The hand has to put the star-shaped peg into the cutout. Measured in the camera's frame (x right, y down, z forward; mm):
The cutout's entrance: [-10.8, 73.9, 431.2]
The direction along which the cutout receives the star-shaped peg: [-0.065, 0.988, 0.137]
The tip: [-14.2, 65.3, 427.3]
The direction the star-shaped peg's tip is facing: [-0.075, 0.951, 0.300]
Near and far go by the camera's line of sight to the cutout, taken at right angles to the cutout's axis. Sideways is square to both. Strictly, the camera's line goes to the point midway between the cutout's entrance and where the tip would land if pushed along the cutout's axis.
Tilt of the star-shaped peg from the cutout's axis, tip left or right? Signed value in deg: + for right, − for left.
-1
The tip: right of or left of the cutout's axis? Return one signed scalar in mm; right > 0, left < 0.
-4.0
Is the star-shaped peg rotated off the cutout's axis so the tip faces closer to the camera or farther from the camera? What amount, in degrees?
farther, 10°
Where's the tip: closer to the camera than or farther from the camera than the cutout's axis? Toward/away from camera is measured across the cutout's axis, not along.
closer
